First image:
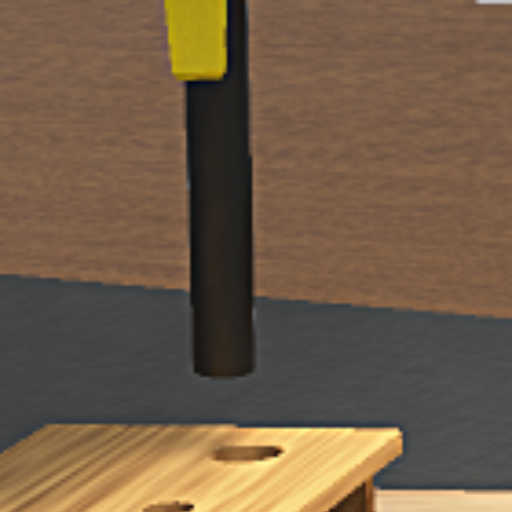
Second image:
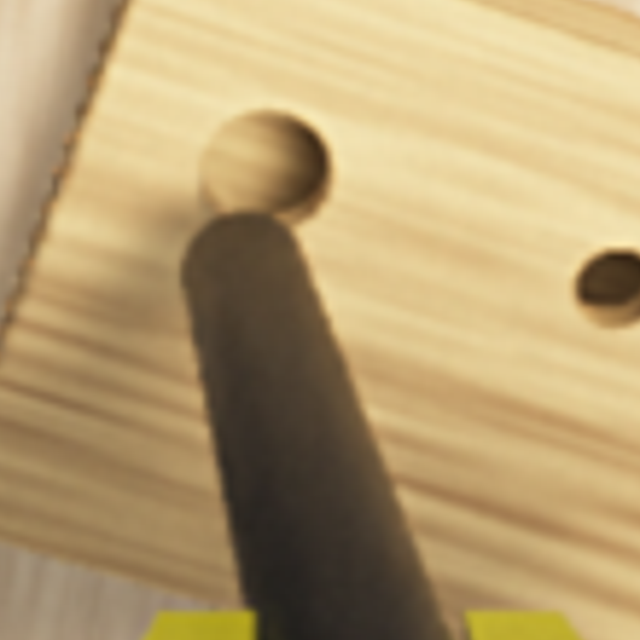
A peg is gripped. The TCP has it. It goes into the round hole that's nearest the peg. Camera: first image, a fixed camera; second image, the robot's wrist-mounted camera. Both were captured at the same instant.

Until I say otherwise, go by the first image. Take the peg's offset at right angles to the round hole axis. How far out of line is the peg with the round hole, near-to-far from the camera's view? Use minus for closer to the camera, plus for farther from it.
+2.0 mm

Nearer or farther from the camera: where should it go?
nearer

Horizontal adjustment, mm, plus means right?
2.0 mm

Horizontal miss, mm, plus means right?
-2.0 mm

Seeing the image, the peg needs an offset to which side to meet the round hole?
The right

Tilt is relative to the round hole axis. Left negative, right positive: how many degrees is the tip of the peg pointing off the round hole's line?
-3.1°

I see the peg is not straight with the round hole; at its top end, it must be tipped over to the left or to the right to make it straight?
It must be tipped to the left.

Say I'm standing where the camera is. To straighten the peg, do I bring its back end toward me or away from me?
Away
